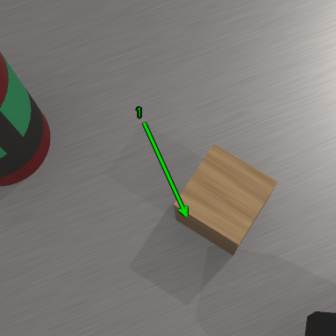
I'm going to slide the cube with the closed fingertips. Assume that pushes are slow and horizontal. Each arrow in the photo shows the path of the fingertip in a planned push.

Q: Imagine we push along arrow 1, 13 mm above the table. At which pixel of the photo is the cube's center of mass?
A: (223, 202)

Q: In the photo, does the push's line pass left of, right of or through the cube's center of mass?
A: Left of it

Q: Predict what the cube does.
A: It slides, and turns counterclockwise by about 30° (seen from above).
